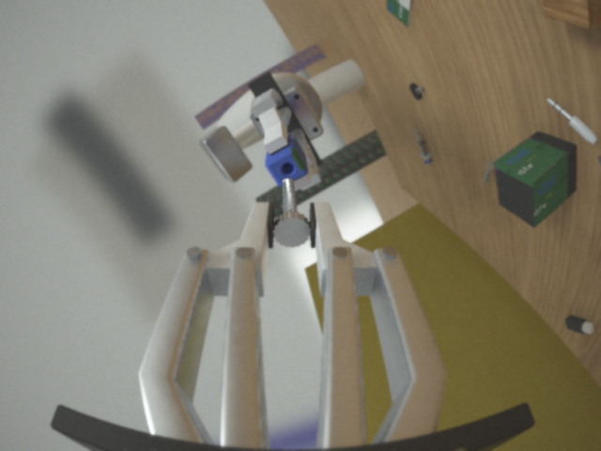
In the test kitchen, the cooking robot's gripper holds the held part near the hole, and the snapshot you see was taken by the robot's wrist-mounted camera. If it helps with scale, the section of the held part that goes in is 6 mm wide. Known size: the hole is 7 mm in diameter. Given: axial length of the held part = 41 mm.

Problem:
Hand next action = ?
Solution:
It's lined up and straight, so push it straight in.
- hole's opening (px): x=288, y=169
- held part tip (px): x=288, y=183
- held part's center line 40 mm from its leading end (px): x=291, y=231
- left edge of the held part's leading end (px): x=282, y=183
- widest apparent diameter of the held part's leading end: 12 px
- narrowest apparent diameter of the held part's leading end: 10 px
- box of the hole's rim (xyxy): [281, 163, 294, 174]
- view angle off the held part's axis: 27°
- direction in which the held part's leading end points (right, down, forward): [-0.05, -0.58, 0.81]
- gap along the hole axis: 18 mm
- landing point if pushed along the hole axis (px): x=287, y=168
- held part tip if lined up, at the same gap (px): x=288, y=183
